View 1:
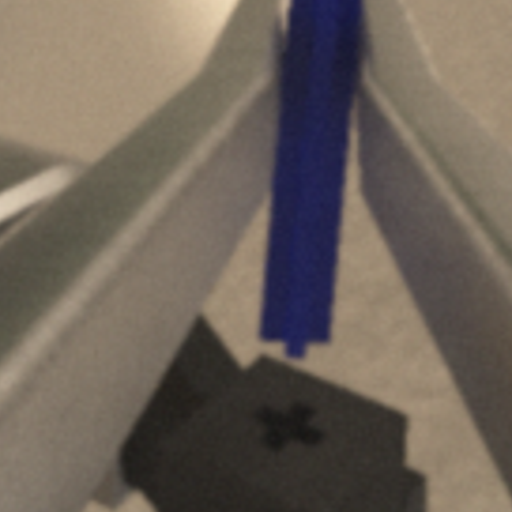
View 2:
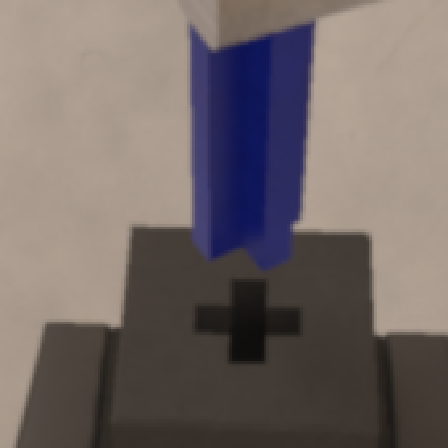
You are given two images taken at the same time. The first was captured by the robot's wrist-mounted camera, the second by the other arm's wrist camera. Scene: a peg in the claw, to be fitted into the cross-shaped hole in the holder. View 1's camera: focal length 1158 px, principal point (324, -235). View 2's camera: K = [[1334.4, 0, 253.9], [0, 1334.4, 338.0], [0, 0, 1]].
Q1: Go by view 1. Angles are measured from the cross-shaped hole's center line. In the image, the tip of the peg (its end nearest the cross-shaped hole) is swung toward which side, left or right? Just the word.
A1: left
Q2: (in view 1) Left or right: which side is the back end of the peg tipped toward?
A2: Right
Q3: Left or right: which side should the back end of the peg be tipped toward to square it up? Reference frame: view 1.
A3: Left
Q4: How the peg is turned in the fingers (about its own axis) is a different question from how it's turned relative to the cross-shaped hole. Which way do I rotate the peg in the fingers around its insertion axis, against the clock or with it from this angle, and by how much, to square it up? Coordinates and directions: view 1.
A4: With the clock, 3°
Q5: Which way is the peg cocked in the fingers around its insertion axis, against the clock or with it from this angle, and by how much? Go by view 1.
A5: Against the clock, 3°
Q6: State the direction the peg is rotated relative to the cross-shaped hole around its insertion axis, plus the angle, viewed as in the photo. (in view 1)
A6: counterclockwise, 33°
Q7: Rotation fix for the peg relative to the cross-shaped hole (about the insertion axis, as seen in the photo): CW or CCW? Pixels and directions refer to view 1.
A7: CW
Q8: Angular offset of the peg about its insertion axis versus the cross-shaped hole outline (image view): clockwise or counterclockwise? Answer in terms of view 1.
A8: counterclockwise
